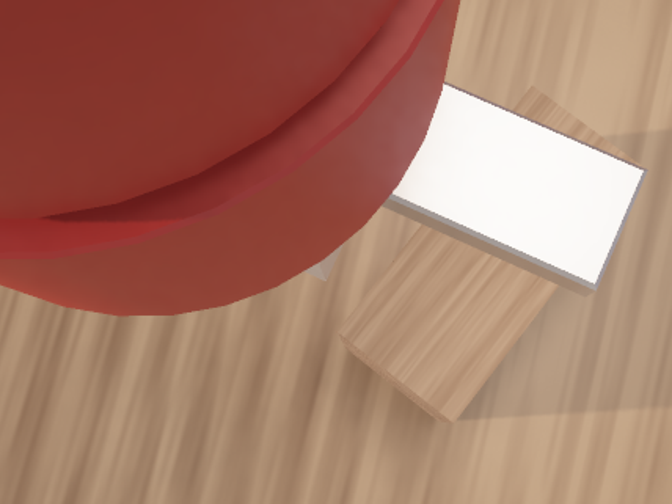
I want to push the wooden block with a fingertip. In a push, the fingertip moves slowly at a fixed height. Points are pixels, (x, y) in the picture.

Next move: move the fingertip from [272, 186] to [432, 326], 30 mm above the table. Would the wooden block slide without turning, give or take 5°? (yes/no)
no
